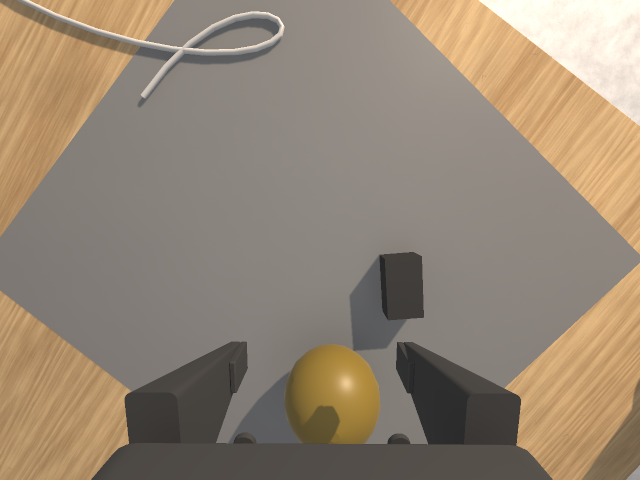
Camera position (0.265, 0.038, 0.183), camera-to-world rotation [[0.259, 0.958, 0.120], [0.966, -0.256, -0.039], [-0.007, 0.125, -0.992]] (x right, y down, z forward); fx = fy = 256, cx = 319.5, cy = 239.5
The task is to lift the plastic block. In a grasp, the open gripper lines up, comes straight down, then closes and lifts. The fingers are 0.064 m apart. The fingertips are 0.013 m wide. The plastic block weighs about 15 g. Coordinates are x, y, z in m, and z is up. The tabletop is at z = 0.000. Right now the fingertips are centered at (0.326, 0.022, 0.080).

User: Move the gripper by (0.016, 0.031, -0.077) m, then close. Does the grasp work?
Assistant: No.
